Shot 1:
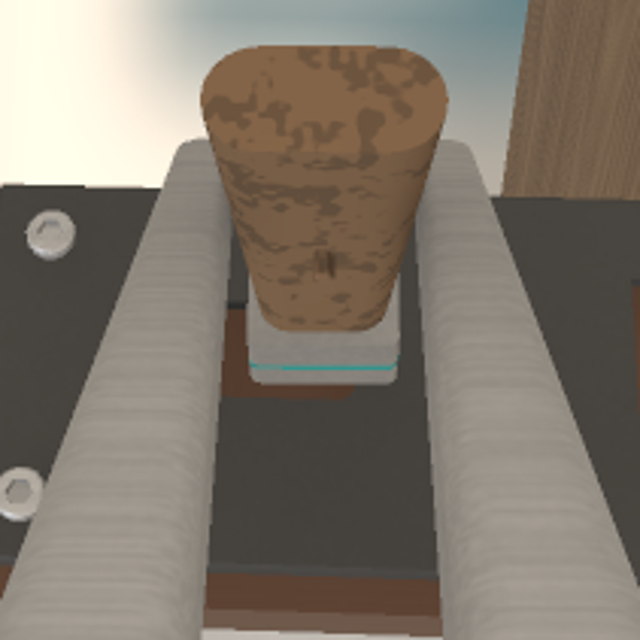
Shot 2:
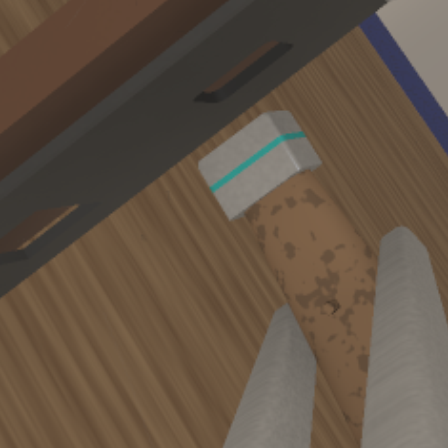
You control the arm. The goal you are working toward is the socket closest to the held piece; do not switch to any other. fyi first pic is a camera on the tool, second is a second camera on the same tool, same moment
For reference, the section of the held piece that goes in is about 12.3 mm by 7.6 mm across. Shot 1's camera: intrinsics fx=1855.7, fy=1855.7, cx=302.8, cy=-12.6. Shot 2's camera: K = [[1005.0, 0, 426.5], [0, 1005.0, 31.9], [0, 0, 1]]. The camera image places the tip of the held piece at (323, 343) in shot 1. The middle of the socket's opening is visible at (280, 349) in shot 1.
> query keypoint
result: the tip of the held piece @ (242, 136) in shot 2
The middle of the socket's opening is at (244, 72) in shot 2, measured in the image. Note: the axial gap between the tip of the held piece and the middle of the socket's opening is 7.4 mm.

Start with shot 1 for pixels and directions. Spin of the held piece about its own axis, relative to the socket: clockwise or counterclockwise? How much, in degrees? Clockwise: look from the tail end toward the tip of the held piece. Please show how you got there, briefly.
Across its tip, its midline runs from (254, 343) to (391, 343)
Matched to the socket, that would run from (254, 341) to (391, 345)
So it's rolled about 2° counterclockwise
Answer: counterclockwise, 2°
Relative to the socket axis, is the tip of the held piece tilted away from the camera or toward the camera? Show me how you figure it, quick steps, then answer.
Tip at (323, 343)
30 mm back along its center line: (323, 179)
If it were straight, that would be at (317, 192)
The difference has a component of 12.1 px away from the camera
At about 12.62 px/mm, that's 12.1 / 12.62 = 1.0 mm
Its tail end leans asin(1.0 / 30) = 2° that way, so its tip points toward the camera
Answer: toward
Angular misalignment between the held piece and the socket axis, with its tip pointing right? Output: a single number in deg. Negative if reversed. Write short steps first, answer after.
Tip at (323, 343)
30 mm back along its center line: (323, 179)
If it were straight, that would be at (317, 192)
The difference has a component of 7.3 px right
At about 13.91 px/mm, that's 7.3 / 13.91 = 0.5 mm
Its tail end leans asin(0.5 / 30) = 1° that way, so its tip points left
Answer: -1
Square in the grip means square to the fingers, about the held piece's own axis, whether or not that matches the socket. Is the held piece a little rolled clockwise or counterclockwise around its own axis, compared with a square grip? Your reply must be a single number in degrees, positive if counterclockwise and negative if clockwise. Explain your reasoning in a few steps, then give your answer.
Across its tip, its midline runs from (254, 343) to (391, 343)
Square in the fingers, that would run from (254, 343) to (391, 343)
So it's rolled about 0°
Answer: 0
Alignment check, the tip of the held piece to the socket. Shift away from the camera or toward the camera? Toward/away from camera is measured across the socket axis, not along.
away
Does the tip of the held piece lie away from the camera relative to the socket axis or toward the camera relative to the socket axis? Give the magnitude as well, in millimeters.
toward, 2.5 mm
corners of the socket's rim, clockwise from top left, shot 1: (207, 300), (357, 305), (355, 400), (200, 395)
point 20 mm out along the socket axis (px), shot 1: (271, 260)
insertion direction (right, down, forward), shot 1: [0.02, 0.53, 0.85]
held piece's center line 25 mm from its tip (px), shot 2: (344, 301)
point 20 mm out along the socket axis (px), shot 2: (323, 198)
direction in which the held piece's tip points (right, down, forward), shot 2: [-0.55, -0.81, 0.19]
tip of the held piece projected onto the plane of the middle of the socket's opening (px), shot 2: (213, 89)
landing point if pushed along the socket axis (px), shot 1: (324, 373)
